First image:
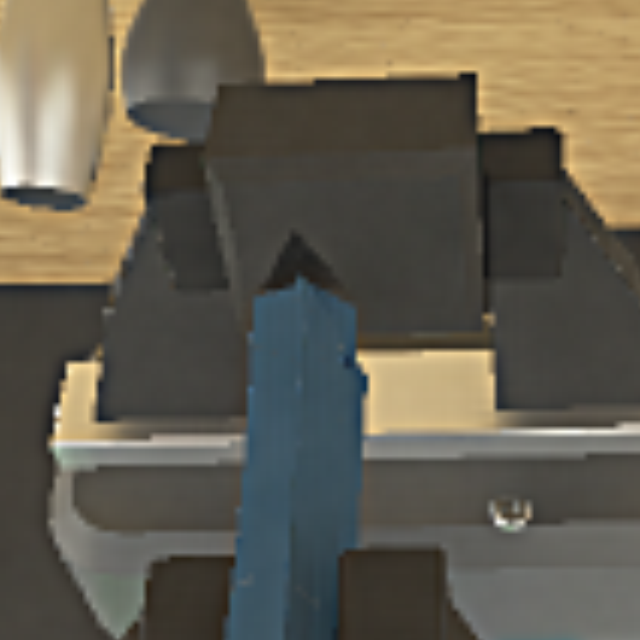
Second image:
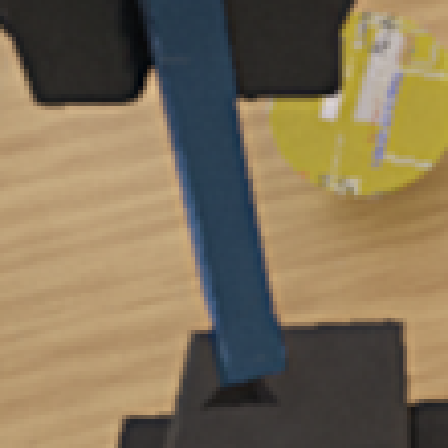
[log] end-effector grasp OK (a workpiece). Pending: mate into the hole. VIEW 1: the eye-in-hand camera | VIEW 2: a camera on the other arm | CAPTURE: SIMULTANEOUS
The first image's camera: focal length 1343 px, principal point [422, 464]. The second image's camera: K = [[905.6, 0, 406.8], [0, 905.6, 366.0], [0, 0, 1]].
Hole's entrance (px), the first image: [300, 270]
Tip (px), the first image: [314, 303]
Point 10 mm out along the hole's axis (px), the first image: [292, 331]
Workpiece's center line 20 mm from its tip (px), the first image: [306, 441]
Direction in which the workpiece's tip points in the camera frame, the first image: [-0.01, -0.76, 0.65]
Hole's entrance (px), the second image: [242, 389]
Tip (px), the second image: [249, 366]
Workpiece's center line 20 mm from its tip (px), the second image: [221, 225]
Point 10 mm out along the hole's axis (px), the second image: [226, 327]
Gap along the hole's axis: 4.6 mm
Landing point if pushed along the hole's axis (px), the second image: [256, 394]
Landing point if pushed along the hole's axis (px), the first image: [318, 275]
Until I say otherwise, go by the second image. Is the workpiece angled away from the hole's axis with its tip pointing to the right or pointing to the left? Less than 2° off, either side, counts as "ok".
ok
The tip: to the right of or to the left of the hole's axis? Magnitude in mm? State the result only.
1.5 mm right
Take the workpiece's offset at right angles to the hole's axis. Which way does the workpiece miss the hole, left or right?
right
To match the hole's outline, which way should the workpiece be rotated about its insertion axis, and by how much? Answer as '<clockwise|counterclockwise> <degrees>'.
clockwise 19
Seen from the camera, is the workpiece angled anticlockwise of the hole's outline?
Yes
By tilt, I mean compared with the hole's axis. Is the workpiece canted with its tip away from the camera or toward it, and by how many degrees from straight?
Tip away from the camera, 2°
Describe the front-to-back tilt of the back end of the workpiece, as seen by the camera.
Leaning toward the camera
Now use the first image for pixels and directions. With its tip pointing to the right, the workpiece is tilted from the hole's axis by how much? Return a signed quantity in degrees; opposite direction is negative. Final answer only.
-2
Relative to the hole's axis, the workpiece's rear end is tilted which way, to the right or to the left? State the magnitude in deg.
2° right
